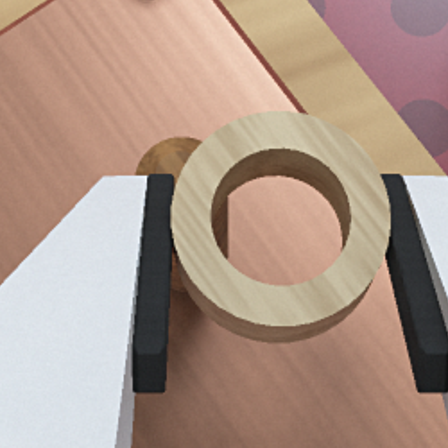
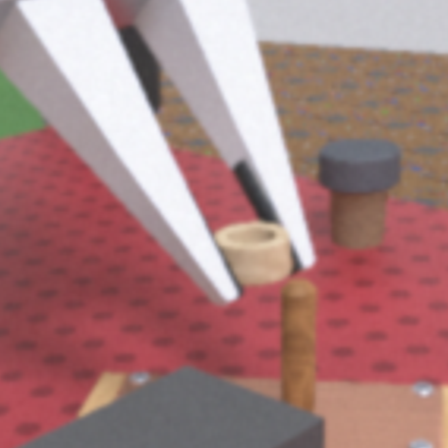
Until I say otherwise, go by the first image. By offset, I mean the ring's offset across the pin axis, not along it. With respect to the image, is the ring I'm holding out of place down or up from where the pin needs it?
down

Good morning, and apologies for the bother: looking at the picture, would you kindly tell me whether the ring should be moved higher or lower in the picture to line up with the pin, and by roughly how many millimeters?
Higher, by 6.9 mm

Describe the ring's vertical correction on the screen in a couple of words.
Move it up

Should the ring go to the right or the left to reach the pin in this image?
The left

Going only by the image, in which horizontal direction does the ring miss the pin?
Rightward

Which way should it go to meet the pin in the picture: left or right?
Left
